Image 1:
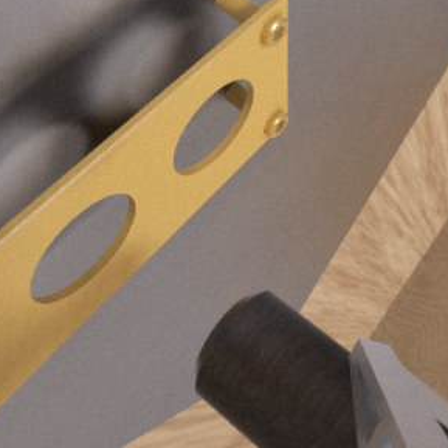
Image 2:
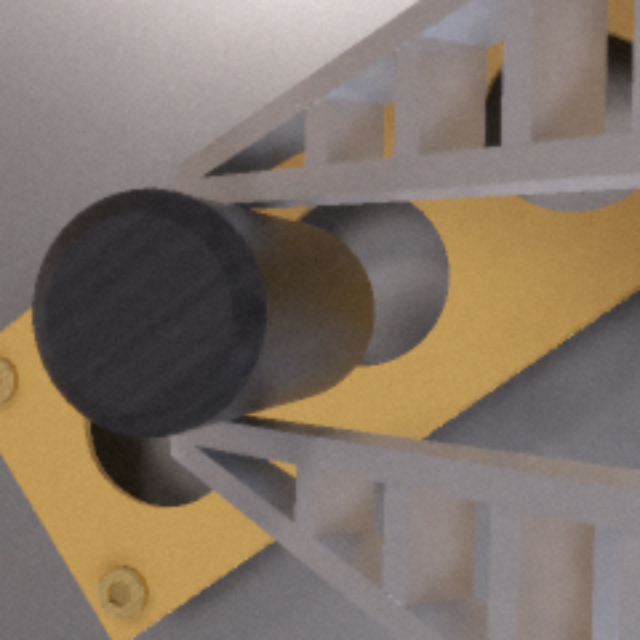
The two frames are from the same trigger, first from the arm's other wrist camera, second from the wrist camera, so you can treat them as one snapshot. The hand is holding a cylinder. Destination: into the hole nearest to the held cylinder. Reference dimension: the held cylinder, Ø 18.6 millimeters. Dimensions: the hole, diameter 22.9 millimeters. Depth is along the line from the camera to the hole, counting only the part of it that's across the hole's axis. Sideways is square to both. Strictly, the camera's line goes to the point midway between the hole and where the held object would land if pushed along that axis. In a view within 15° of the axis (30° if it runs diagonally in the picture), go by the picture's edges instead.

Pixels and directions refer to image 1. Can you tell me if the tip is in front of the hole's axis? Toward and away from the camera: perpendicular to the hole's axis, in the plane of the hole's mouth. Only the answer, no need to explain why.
Yes

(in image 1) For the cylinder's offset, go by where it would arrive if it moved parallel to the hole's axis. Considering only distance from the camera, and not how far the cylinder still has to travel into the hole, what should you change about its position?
Move it farther from the camera

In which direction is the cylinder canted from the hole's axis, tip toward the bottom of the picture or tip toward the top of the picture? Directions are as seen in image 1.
Down

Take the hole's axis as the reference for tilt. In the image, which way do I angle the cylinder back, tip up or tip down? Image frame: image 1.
Tip up

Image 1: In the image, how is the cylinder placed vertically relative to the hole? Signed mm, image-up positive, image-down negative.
+5 mm

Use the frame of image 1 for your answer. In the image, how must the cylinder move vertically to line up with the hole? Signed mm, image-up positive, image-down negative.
-5 mm

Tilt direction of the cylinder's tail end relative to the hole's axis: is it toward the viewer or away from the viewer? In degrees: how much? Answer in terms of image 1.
Toward, 3.4°

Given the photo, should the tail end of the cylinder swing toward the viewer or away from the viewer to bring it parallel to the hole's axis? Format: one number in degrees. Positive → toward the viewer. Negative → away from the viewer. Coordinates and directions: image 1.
-3.4
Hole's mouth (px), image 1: [85, 248]
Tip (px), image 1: [227, 334]
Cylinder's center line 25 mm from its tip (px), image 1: [350, 436]
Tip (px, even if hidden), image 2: [291, 310]
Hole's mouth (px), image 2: [359, 277]
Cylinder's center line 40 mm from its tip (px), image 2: [164, 312]
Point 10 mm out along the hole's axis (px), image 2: [341, 270]
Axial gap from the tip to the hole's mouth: 31 mm
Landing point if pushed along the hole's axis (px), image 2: [356, 325]
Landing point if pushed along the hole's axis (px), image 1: [98, 220]

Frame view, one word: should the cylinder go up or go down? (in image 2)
up

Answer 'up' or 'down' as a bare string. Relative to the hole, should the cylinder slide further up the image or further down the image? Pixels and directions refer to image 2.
up

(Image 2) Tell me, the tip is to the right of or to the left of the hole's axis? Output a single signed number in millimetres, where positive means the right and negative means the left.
0

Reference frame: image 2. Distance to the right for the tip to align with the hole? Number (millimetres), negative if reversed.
0
